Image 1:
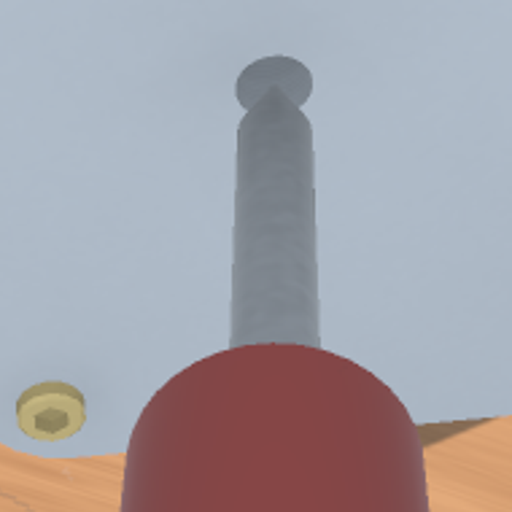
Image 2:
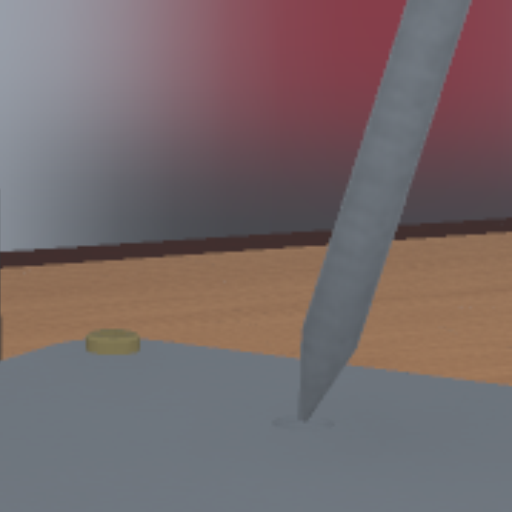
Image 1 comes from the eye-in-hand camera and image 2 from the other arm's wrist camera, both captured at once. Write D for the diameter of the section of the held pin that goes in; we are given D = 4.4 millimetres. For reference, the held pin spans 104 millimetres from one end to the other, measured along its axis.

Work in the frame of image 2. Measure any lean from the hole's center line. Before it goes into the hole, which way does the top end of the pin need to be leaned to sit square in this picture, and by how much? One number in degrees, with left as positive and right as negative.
16°
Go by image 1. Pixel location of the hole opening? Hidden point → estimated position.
(274, 86)
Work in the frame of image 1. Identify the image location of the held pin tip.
(274, 89)
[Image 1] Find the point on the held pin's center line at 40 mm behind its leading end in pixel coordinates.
(274, 455)
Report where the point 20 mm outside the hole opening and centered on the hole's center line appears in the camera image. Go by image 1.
(320, 316)
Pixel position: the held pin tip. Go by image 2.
(302, 420)
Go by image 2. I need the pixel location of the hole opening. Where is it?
(303, 423)
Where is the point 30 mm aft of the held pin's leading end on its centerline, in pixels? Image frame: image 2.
(426, 40)
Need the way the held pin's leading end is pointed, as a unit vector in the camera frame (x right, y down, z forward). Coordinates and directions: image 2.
[-0.32, 0.91, 0.26]
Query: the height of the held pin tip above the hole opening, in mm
0.2 mm
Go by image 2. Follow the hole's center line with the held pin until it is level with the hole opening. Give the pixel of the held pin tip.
(302, 423)
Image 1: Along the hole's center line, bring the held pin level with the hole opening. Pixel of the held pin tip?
(274, 86)
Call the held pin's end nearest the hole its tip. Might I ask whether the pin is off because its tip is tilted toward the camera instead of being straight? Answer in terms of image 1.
No
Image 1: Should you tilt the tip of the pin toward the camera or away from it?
toward
